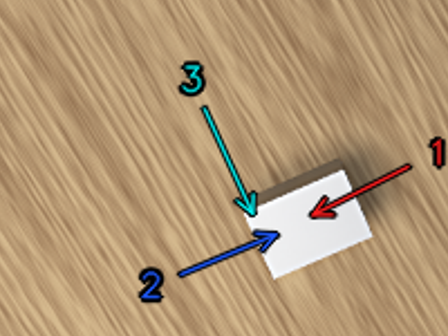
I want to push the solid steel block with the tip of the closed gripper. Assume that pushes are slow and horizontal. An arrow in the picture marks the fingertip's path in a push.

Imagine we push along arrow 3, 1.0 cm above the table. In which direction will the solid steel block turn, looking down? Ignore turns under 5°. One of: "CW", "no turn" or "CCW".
CCW
